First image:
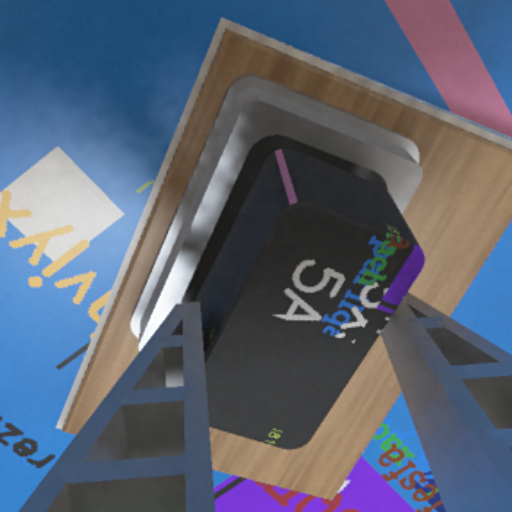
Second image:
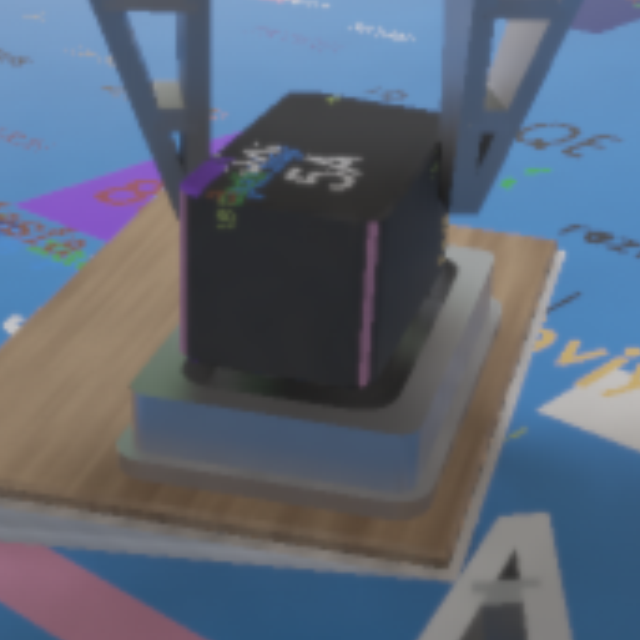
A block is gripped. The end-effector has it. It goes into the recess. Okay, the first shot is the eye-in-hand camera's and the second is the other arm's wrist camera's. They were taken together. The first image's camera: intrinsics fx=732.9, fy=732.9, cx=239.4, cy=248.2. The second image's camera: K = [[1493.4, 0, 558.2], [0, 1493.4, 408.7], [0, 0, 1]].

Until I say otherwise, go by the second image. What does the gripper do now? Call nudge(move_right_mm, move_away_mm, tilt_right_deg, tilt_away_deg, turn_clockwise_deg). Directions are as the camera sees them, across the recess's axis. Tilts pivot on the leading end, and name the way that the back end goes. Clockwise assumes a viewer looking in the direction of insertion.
nudge(1.3, -0.3, -1, -2, -1)
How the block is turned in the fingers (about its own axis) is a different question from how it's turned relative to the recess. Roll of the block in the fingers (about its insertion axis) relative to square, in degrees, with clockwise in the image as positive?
26°
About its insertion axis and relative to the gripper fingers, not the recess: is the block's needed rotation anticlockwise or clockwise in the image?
anticlockwise
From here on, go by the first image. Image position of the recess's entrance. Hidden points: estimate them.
(274, 265)
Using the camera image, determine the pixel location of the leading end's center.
(281, 269)
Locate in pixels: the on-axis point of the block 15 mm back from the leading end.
(290, 311)
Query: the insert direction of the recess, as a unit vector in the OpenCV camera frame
[-0.09, -0.46, 0.88]
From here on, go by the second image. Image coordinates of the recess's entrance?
(331, 313)
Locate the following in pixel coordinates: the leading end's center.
(323, 306)
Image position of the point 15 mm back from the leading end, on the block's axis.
(327, 207)
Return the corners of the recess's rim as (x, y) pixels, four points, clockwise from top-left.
(284, 231), (465, 258), (390, 415), (168, 381)
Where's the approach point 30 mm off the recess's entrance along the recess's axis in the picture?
(337, 113)
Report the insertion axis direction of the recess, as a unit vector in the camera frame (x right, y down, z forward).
[-0.10, 0.86, 0.49]
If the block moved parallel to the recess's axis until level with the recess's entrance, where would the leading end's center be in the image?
(323, 312)
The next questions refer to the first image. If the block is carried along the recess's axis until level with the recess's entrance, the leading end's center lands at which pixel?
(280, 267)
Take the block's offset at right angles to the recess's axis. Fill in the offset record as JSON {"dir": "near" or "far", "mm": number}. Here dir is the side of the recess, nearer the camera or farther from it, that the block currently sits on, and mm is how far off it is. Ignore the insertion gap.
{"dir": "far", "mm": 1}
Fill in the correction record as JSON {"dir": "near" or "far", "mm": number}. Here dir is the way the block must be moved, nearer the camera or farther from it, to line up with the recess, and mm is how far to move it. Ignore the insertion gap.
{"dir": "near", "mm": 1}
